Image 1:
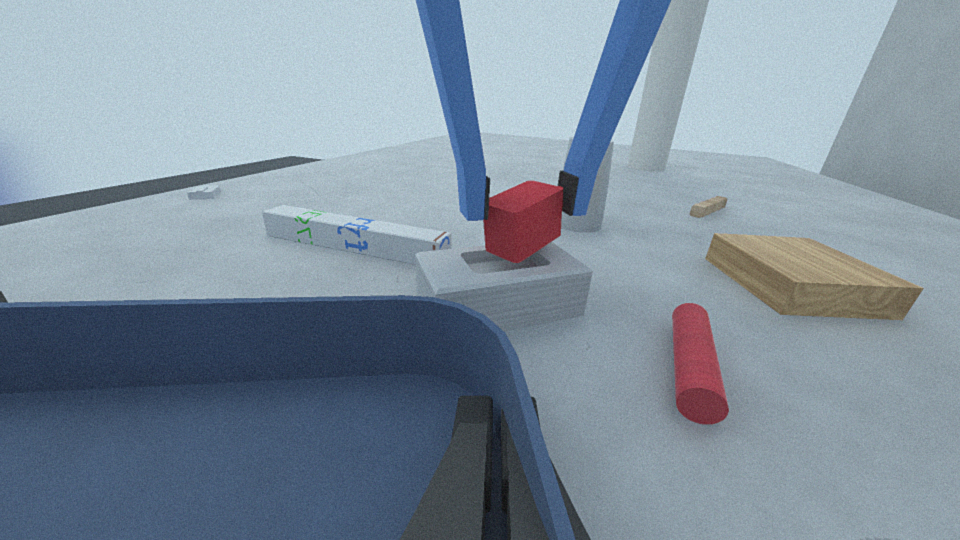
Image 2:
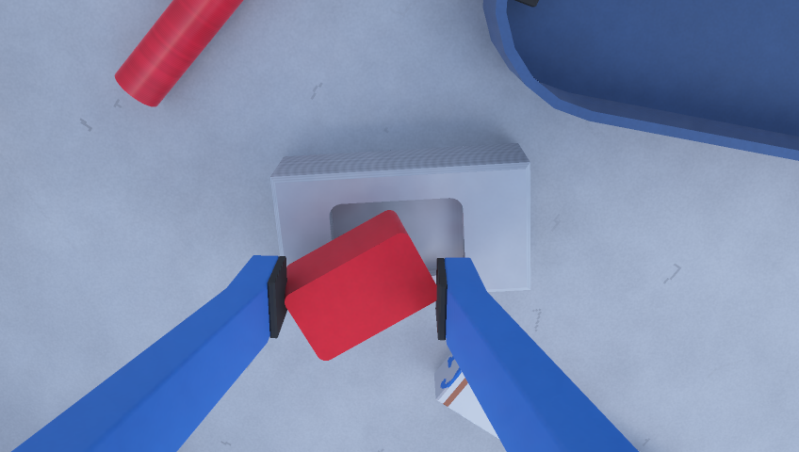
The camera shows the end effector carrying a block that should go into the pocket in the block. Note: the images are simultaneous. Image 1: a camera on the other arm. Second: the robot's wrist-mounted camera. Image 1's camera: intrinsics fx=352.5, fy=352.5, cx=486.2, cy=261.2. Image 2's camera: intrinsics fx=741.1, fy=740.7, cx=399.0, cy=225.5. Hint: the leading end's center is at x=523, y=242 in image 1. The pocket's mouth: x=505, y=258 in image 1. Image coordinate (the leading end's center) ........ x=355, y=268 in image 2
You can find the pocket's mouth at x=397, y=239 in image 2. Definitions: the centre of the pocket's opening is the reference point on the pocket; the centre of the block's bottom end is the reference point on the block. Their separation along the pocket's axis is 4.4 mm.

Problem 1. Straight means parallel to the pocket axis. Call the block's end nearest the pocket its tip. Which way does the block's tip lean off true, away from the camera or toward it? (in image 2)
Away
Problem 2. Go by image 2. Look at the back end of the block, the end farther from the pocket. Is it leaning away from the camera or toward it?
Toward it
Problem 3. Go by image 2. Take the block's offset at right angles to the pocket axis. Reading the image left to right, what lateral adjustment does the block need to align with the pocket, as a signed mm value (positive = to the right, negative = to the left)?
+10 mm
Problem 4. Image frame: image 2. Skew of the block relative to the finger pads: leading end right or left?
left
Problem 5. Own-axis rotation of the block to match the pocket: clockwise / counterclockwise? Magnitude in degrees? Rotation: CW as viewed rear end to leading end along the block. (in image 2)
clockwise, 24°
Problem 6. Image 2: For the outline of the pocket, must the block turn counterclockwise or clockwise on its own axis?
clockwise
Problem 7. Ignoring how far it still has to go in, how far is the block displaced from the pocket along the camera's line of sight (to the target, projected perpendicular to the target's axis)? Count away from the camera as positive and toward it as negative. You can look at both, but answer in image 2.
+8 mm
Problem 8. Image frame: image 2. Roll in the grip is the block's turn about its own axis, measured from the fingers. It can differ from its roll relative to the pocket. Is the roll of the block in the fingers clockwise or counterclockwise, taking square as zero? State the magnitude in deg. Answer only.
counterclockwise, 29°
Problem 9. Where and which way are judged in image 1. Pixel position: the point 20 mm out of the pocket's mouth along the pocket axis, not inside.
x=508, y=214
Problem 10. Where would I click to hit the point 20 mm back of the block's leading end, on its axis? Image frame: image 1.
x=523, y=200
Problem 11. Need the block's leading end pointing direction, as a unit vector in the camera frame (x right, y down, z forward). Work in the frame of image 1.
[0.07, 0.85, 0.52]
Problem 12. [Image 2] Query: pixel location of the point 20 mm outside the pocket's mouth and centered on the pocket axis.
x=396, y=268
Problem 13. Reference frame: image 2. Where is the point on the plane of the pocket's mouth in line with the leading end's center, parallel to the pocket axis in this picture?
x=356, y=261
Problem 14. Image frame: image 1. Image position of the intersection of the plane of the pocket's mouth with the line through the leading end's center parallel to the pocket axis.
x=523, y=250
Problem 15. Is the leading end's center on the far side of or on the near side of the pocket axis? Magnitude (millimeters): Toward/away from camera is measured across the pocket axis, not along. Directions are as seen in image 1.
far side, 10 mm
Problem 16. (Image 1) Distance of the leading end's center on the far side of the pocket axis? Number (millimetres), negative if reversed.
10
